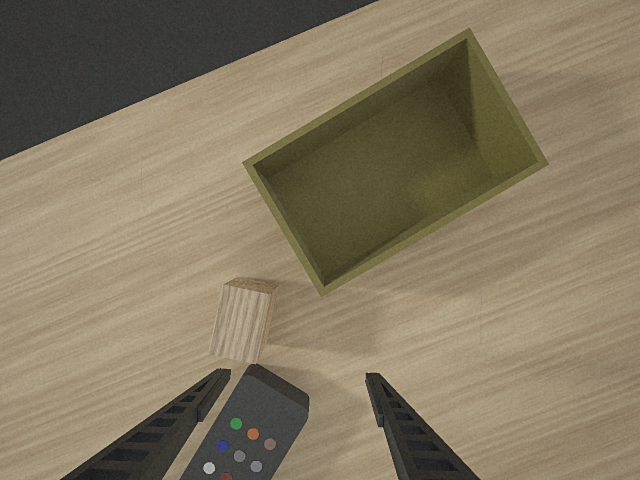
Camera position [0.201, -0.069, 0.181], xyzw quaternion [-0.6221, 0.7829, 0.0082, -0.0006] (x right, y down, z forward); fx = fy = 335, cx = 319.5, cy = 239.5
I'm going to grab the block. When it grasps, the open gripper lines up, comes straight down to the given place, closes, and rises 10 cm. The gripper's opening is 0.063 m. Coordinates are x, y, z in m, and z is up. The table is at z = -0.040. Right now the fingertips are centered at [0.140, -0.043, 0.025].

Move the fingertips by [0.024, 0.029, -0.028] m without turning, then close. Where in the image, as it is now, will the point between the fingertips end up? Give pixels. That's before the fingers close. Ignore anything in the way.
[240, 323]

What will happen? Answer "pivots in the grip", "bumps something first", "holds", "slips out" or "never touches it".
never touches it

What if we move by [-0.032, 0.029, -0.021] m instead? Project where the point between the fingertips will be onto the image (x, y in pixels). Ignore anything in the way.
[262, 428]

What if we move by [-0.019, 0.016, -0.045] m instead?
[284, 380]

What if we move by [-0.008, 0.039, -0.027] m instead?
[235, 384]

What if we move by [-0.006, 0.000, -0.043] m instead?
[305, 354]

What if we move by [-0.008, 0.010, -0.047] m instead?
[290, 360]

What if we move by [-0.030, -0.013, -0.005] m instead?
[338, 425]
